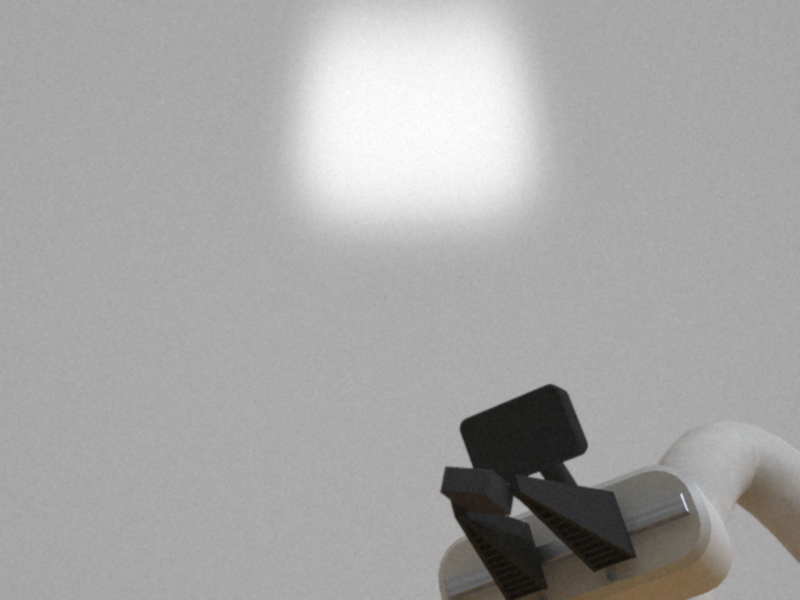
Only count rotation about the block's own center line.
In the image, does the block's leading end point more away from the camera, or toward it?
Toward
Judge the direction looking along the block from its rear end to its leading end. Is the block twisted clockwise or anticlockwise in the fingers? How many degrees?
25° anticlockwise
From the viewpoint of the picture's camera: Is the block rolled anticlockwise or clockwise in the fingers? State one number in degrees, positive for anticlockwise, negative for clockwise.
-25
